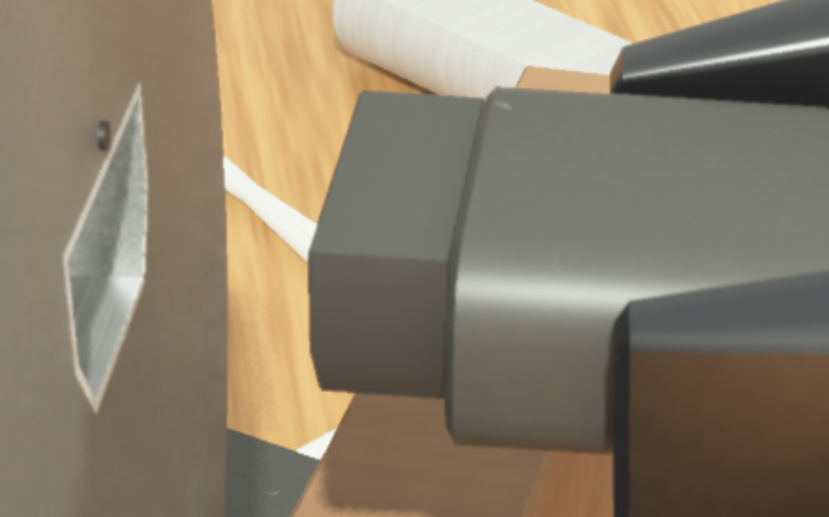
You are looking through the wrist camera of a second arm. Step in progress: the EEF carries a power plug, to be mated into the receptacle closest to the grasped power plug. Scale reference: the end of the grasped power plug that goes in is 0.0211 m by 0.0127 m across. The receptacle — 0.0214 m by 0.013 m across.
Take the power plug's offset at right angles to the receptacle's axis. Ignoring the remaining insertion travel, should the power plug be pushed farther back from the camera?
Yes.
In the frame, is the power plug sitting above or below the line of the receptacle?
Above
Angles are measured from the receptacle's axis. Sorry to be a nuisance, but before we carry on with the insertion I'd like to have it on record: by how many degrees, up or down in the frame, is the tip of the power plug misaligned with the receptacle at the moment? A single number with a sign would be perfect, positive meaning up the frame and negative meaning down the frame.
+2°
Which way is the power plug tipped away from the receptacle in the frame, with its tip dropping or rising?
rising
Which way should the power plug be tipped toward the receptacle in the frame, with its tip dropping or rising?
dropping
